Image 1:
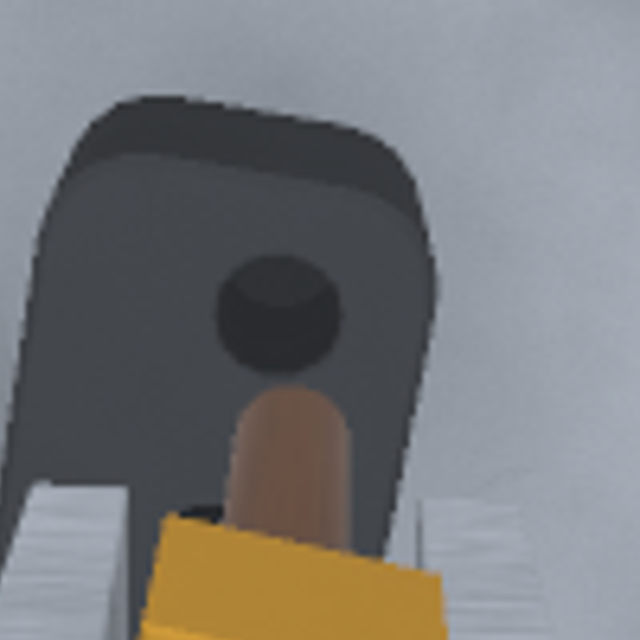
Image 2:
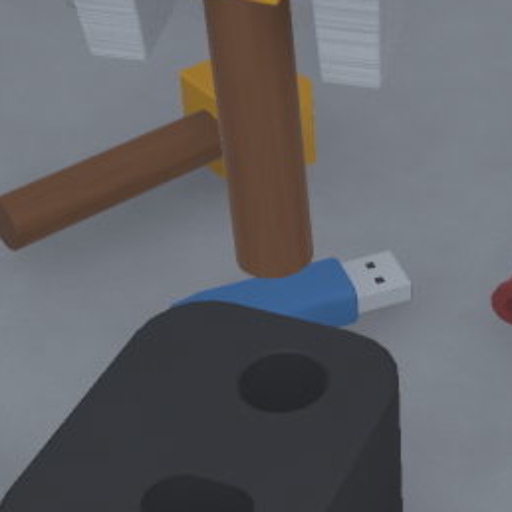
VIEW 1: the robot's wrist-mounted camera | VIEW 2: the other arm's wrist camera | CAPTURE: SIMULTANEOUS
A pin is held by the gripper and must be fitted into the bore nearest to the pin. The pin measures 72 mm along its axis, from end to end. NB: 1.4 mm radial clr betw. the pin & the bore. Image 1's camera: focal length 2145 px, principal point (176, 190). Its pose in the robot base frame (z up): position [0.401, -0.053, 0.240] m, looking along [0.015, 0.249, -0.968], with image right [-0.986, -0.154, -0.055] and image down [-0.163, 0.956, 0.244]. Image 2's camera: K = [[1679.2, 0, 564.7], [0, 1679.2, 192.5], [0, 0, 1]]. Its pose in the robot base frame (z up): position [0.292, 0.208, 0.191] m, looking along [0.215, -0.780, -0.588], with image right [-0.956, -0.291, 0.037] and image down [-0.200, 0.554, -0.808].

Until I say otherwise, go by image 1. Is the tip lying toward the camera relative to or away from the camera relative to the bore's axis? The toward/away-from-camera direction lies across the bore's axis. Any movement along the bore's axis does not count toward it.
away
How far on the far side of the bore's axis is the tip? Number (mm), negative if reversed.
+3.9
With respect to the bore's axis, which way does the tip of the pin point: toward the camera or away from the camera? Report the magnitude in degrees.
0°
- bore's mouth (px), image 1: (278, 317)
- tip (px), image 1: (291, 439)
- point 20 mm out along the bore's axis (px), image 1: (276, 373)
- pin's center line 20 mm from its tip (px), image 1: (286, 515)
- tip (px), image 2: (275, 254)
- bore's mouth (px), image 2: (282, 379)
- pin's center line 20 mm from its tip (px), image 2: (262, 146)
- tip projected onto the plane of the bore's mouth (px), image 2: (286, 397)
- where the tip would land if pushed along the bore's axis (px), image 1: (292, 349)
